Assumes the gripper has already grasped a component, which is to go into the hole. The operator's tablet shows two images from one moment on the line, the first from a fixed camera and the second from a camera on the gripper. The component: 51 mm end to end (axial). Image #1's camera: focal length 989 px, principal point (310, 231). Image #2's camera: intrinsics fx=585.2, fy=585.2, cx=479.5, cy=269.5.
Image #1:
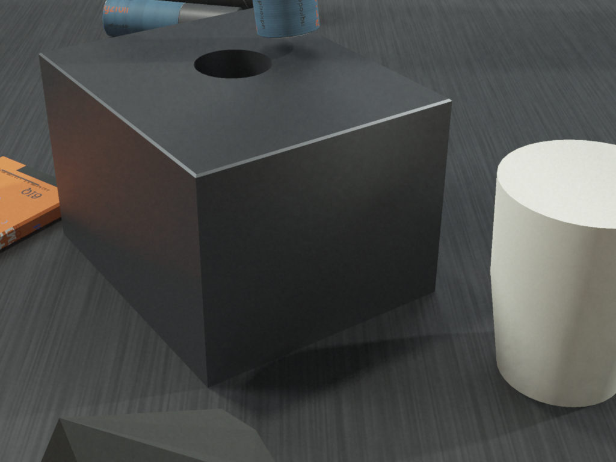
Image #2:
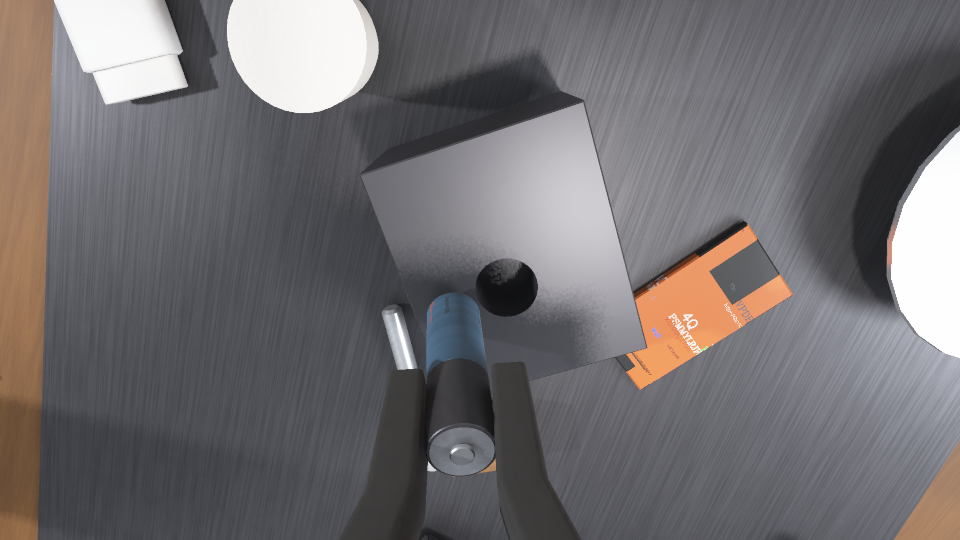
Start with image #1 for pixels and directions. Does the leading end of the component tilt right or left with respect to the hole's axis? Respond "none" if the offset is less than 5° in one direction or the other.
right
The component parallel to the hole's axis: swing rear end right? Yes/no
yes
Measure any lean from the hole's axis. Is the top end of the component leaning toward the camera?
No
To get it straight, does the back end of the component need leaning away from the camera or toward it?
Toward the camera
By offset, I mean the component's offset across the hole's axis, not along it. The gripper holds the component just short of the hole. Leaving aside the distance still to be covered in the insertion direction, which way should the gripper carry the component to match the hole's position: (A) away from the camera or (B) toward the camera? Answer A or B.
B
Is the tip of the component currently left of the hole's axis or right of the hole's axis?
right
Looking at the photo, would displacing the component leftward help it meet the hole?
Yes
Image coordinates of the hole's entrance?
(233, 63)
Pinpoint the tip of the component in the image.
(288, 31)
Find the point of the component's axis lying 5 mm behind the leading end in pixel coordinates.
(286, 8)
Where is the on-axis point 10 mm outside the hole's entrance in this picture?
(231, 19)
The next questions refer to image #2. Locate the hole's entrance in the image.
(506, 288)
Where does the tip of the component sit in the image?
(453, 314)
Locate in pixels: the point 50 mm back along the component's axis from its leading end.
(462, 452)
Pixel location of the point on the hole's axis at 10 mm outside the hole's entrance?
(507, 302)
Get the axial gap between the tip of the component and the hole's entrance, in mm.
3.9 mm
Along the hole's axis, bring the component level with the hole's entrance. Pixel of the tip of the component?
(454, 308)
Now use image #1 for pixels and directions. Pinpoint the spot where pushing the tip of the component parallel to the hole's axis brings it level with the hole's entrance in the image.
(288, 47)
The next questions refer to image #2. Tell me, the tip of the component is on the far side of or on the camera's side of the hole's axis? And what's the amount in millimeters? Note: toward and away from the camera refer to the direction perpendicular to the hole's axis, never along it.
far side, 6.5 mm
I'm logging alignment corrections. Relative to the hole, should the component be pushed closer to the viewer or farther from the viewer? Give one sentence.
It should be pushed closer to the viewer.
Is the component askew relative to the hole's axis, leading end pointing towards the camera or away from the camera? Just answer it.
towards
